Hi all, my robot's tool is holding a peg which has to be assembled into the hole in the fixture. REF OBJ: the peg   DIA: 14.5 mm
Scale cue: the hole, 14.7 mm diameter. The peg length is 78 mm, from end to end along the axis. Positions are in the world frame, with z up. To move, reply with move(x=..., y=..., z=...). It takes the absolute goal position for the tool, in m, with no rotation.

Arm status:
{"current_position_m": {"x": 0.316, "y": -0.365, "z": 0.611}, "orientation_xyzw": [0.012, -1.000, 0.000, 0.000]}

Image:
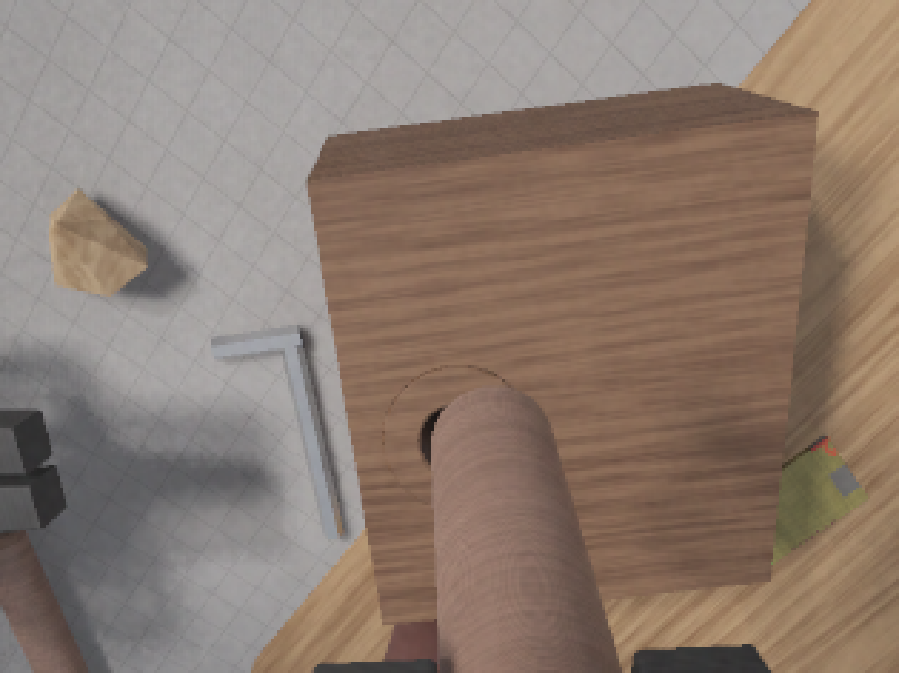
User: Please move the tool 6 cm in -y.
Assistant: move(x=0.316, y=-0.425, z=0.611)
